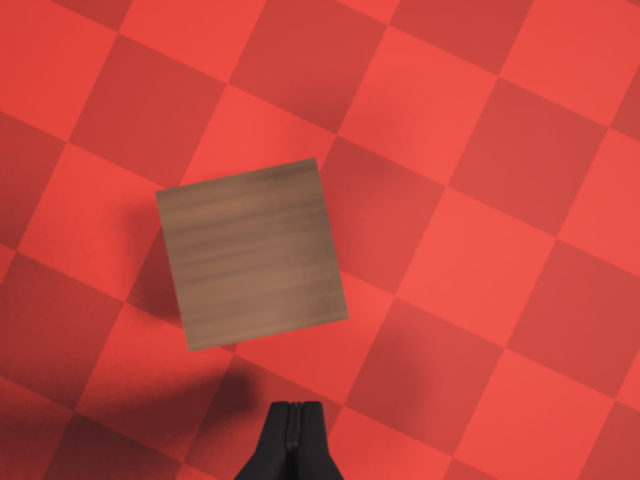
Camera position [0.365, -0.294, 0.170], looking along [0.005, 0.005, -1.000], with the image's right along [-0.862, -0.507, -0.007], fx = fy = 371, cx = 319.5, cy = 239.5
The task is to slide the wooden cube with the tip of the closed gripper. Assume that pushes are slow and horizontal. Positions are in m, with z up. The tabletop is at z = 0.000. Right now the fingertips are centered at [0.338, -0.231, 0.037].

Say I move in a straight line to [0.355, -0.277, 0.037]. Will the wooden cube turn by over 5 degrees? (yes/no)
yes
